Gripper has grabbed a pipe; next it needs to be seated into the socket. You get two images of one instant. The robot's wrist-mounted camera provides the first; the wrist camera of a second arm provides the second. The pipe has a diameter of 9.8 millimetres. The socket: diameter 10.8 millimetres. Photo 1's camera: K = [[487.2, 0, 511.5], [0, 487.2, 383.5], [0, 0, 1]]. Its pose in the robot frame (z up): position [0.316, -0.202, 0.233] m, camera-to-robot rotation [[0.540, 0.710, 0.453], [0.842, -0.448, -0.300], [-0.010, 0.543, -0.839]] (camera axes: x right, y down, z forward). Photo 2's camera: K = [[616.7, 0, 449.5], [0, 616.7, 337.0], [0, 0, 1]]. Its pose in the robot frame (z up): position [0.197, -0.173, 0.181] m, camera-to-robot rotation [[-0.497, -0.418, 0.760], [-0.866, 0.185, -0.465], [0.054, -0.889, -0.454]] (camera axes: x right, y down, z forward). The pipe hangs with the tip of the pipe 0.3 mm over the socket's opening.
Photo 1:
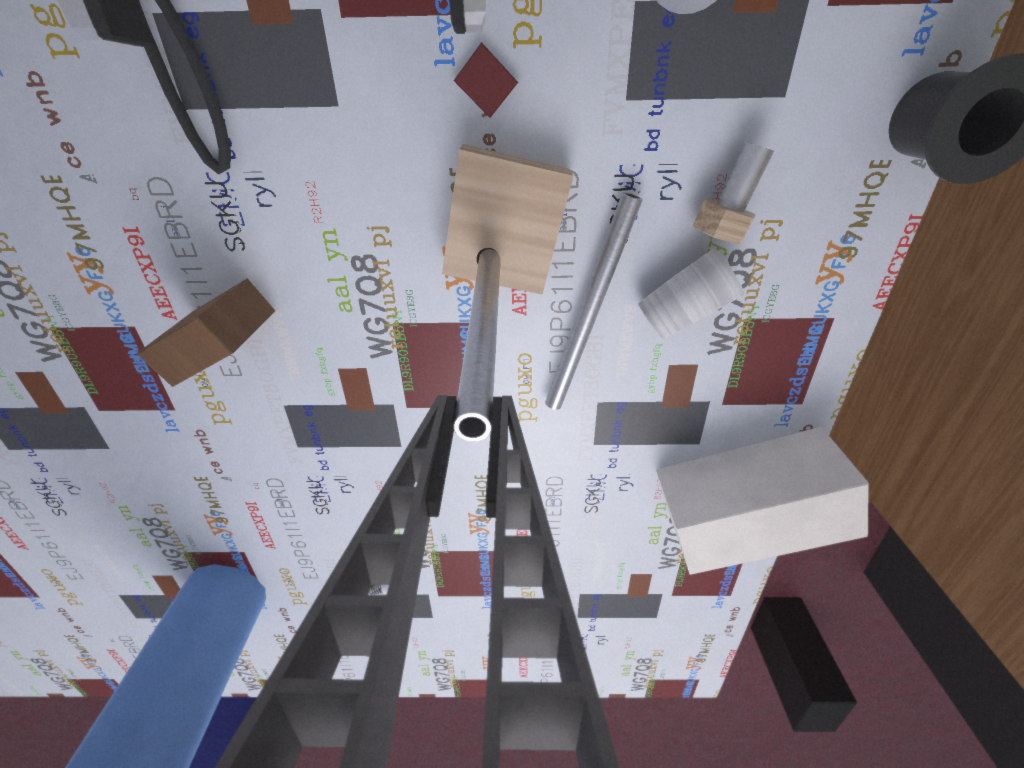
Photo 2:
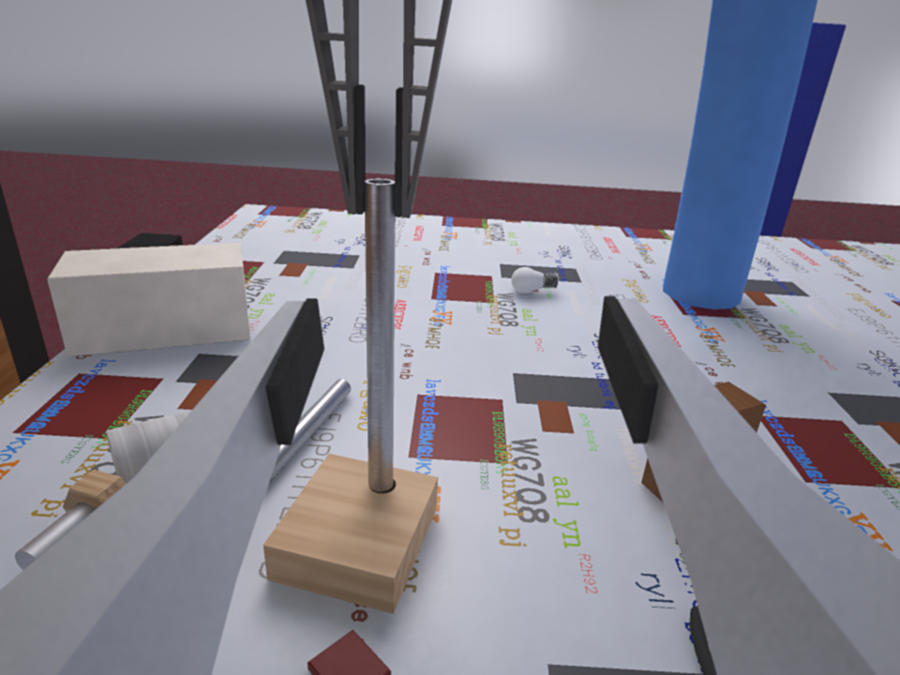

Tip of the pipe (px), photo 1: (489, 260)
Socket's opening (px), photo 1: (488, 259)
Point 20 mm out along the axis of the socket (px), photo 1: (485, 275)
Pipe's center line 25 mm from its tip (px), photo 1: (487, 282)
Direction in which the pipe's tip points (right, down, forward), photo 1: [0.00, -0.57, 0.82]
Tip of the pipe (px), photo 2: (380, 483)
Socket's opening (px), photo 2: (382, 484)
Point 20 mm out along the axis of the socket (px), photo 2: (382, 443)
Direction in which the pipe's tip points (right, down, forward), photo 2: [-0.05, 0.90, 0.42]
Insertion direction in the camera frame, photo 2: [-0.05, 0.89, 0.45]
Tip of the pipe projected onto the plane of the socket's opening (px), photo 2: (380, 484)
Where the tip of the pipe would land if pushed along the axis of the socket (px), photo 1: (489, 259)
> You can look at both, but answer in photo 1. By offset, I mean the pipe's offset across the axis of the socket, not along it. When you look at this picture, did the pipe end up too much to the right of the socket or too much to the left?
right
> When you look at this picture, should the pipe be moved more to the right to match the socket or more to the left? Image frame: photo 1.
left
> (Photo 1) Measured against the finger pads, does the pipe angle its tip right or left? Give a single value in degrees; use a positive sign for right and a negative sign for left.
-0.6
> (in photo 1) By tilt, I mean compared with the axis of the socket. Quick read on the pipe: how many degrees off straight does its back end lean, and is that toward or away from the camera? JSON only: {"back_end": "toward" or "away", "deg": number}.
{"back_end": "away", "deg": 1.8}
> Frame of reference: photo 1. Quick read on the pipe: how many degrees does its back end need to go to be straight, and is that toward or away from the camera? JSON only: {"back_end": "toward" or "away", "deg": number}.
{"back_end": "toward", "deg": 1.8}
